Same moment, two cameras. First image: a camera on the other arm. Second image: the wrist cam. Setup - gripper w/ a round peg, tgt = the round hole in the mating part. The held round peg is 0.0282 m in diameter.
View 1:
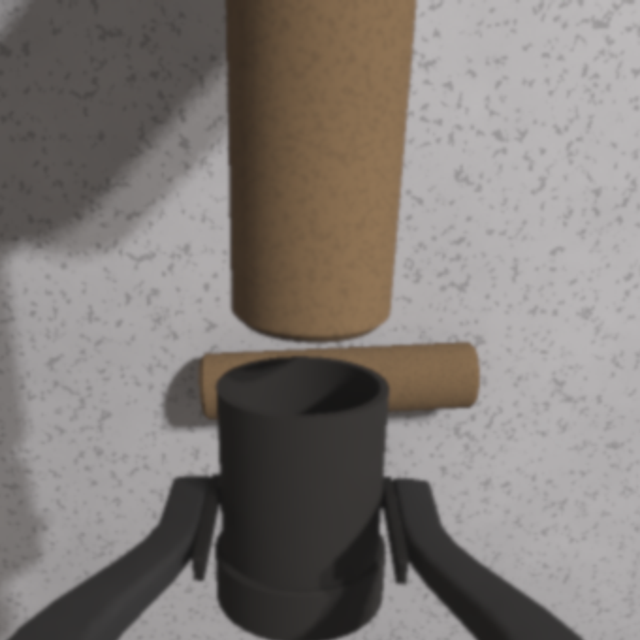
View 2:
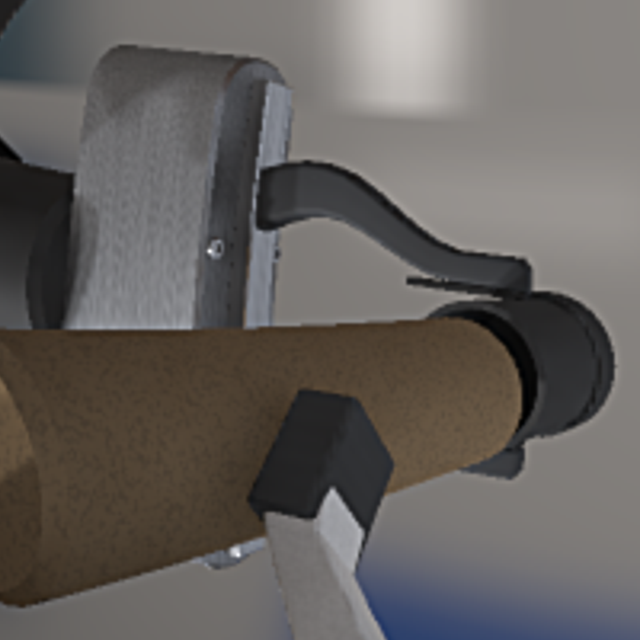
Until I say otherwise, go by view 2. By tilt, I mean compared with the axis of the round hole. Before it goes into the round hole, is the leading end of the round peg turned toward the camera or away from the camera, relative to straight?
toward
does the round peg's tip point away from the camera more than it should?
no
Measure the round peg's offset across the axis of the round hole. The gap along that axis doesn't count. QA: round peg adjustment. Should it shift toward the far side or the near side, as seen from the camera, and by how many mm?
Far side, 1.7 mm
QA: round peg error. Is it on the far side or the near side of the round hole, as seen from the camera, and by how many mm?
Near side, 1.7 mm
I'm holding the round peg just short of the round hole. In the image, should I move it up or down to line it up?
up
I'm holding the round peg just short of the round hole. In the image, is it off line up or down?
down
